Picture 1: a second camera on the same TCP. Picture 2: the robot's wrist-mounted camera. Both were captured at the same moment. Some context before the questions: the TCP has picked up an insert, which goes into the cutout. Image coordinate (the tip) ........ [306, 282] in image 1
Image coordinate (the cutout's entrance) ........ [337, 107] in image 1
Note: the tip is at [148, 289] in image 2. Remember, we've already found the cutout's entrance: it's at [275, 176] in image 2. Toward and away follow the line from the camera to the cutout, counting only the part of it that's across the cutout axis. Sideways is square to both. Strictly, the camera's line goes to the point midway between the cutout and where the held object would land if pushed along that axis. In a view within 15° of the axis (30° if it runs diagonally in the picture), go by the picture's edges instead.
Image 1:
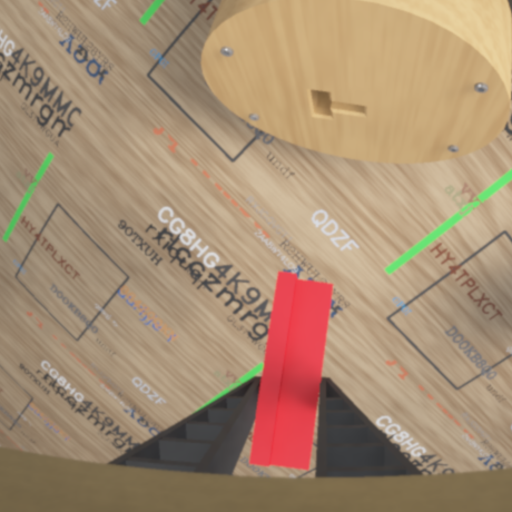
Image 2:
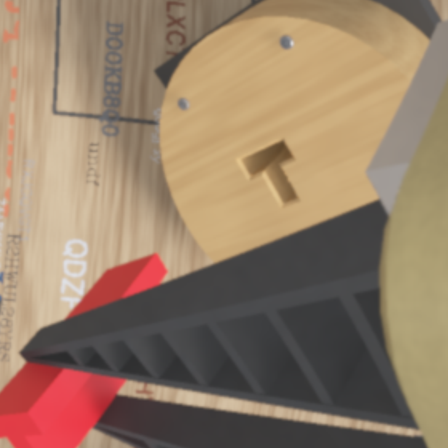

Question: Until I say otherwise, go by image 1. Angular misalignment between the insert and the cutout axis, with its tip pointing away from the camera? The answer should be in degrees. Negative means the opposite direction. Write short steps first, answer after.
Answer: If it were straight, the insert would be seen about 83° from end-on
It's seen about 75° from end-on
Its back end leans 83 - 75 = 8° closer to the camera, so its tip points farther from the camera
Answer: +8
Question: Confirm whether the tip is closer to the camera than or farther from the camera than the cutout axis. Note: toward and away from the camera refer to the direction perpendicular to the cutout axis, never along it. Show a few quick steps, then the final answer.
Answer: Image 1: tip at [306, 282], cutout at [337, 107]
Image 2: tip at [148, 289], cutout at [275, 176]
Let g be the gap along the axis, d the offset away from image 1's camera, and s the offset to the right in image 1
s ≈ 1.6 mm
In image 1 it looks 61.3 mm out along the axis: 0.88 g + 0.47 d = 61.3
In image 2 it looks -3.9 mm across the axis (down is positive): -0.44 d + 0.9 s = -3.9
Solving: g = 63.2 mm, d = 12.1 mm
Answer: Farther
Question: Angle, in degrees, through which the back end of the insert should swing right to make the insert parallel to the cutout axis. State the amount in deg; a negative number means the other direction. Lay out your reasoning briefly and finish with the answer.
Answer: Tip at [306, 282]
50 mm back along its center line: [286, 425]
If it were straight, that would be at [278, 421]
The difference has a component of 7.7 px right
At about 2.93 px/mm, that's 7.7 / 2.93 = 2.6 mm
Its back end leans asin(2.6 / 50) = 3° that way, so its tip points left
Answer: -3
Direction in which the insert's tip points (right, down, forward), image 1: [0.13, -0.94, 0.31]
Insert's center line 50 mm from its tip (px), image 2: [55, 407]
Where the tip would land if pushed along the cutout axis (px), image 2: [248, 188]
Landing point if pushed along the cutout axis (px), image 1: [339, 122]
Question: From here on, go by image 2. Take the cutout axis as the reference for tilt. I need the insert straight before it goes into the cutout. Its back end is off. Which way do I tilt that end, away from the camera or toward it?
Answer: Away from the camera.
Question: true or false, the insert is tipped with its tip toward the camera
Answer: false
